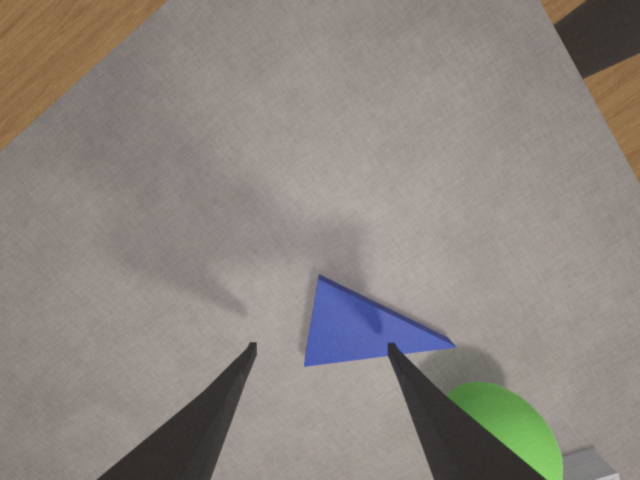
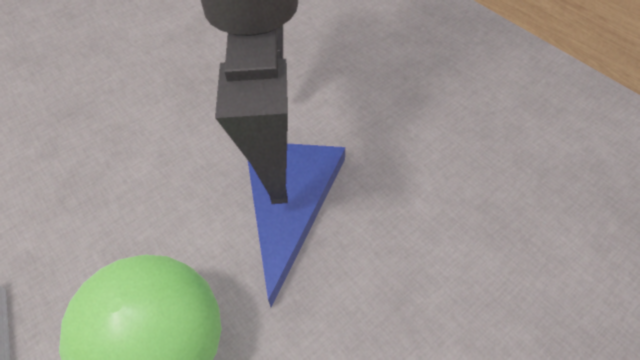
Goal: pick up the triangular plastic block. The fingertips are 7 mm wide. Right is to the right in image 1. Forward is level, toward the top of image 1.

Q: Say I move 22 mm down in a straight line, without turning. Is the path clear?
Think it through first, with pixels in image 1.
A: Path of the gripper's tip: [322, 348] to [322, 332]
Height above the table: 31 mm to 9 mm
After 17 mm, a finger hits the triangular plastic block at [387, 341].
Answer: No.
